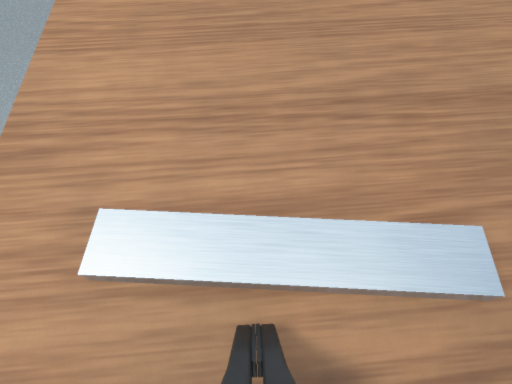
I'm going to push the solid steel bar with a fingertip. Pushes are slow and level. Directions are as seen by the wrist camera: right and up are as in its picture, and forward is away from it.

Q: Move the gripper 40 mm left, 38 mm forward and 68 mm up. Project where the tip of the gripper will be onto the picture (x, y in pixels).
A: (186, 185)

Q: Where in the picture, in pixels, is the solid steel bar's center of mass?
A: (286, 253)

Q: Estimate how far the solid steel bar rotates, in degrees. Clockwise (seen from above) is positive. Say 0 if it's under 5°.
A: 27

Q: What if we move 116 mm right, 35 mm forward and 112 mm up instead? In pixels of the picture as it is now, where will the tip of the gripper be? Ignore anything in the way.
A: (457, 107)

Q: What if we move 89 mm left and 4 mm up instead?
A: (62, 320)
